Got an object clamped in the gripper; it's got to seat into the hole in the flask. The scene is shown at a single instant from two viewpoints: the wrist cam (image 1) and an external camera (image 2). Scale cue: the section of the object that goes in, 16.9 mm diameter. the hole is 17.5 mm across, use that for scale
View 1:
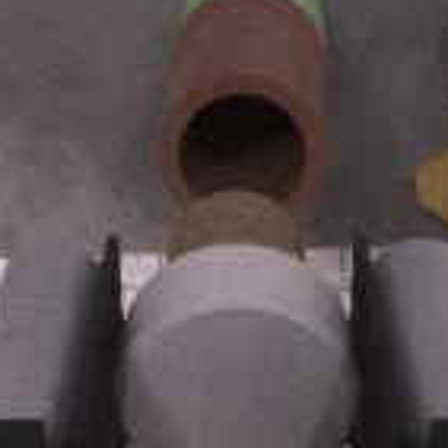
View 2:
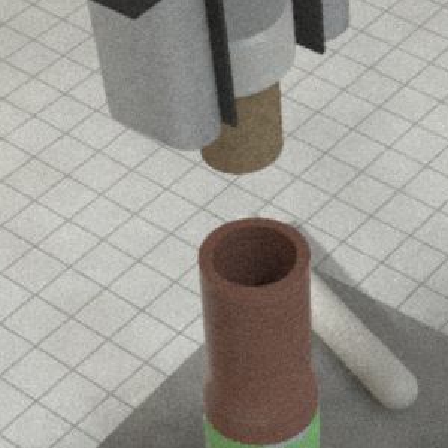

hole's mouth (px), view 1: [242, 156]
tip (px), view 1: [236, 253]
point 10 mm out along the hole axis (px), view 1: [240, 182]
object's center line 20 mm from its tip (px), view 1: [236, 340]
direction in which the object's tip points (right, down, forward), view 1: [0.00, -0.51, 0.86]
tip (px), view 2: [241, 146]
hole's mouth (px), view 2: [254, 255]
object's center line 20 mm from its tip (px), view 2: [231, 62]
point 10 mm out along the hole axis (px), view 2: [252, 219]
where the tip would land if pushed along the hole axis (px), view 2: [247, 252]
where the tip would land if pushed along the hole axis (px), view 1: [242, 169]

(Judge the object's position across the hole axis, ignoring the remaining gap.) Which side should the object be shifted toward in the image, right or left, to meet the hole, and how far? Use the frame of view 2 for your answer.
Right, 1.4 mm

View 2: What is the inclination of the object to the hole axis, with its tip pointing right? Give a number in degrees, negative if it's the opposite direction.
3.3

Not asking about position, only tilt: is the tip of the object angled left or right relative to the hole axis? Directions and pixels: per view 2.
right

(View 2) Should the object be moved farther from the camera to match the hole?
No

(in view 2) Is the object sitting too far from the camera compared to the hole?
Yes

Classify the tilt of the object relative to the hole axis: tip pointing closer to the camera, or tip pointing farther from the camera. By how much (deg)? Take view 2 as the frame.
0.5° closer
